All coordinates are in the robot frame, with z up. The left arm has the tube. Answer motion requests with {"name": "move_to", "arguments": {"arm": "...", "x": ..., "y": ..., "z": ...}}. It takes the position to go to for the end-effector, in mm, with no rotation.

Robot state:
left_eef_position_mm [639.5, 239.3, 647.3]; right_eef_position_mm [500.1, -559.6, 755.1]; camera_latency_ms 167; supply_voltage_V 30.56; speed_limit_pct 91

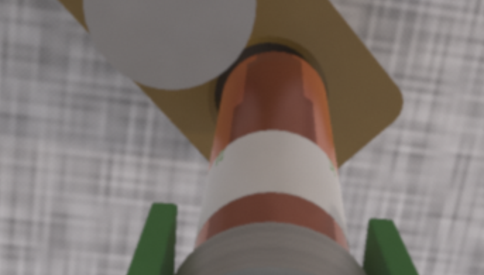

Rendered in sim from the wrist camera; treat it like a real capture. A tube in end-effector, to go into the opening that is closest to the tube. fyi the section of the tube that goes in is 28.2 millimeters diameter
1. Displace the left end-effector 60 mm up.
{"name": "move_to", "arguments": {"arm": "left", "x": 639.5, "y": 239.3, "z": 707.3}}
